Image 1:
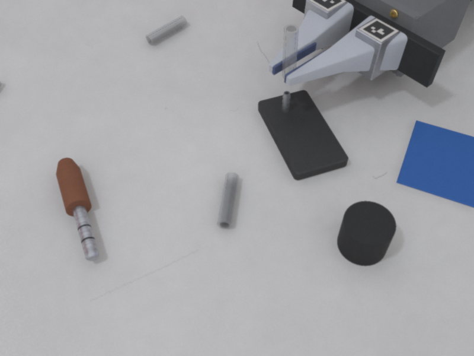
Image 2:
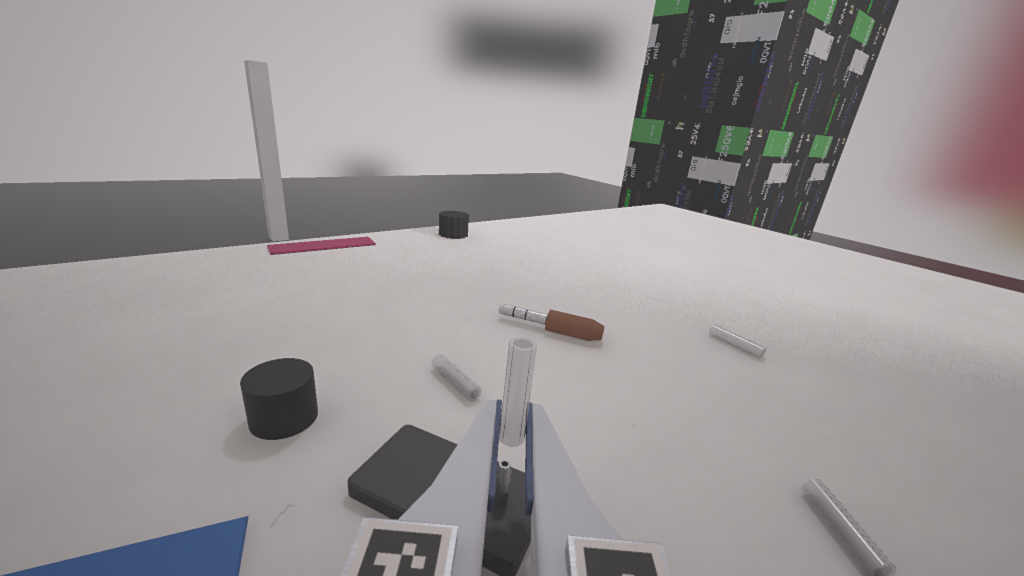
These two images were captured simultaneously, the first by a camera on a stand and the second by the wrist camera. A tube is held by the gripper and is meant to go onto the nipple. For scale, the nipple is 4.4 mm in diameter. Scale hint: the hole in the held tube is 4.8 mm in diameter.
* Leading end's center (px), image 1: (288, 75)
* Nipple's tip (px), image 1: (286, 93)
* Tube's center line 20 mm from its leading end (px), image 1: (290, 45)
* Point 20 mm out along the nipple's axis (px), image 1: (289, 64)
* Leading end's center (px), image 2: (511, 438)
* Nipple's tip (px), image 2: (504, 463)
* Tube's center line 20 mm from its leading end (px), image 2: (518, 377)
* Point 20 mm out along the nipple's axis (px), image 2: (510, 408)
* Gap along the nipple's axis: 11.0 mm
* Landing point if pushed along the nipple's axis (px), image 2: (508, 468)
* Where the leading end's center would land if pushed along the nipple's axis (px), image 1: (287, 90)
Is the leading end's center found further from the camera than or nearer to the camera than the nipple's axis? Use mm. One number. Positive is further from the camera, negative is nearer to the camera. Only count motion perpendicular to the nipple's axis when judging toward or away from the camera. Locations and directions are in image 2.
-1.4
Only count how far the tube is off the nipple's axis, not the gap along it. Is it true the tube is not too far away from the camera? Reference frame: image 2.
Yes
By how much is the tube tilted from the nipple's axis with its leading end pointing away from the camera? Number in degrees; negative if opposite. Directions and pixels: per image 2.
-2
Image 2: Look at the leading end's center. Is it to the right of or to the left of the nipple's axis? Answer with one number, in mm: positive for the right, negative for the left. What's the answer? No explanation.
+1.1
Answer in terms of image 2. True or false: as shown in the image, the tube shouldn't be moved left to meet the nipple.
False
